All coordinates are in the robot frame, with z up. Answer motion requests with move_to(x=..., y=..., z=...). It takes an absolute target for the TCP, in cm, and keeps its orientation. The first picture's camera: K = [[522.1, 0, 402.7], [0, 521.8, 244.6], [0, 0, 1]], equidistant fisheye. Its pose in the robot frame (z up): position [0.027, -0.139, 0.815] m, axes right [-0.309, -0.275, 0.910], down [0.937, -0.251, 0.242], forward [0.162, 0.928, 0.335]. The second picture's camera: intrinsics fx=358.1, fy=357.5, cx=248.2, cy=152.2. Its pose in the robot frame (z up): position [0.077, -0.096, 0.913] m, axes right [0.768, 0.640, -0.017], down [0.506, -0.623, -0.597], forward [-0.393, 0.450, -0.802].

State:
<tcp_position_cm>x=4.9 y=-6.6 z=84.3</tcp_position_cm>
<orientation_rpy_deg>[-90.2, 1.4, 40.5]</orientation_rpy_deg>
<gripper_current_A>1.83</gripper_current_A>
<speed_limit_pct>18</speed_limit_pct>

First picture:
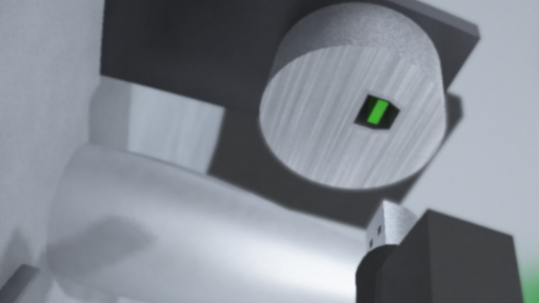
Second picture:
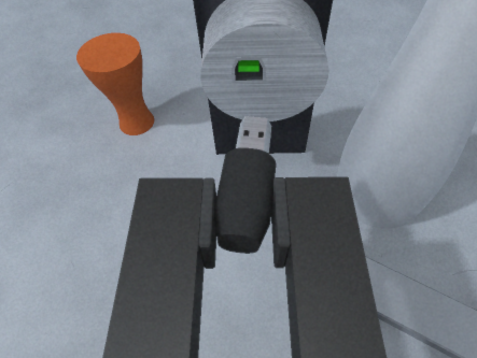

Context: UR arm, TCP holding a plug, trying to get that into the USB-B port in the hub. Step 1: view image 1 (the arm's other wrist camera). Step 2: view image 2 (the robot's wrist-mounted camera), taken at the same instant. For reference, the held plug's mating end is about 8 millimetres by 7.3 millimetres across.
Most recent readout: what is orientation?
[-90.2, 1.4, 40.5]
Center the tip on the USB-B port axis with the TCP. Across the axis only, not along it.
move_to(x=4.8, y=-6.7, z=83.9)
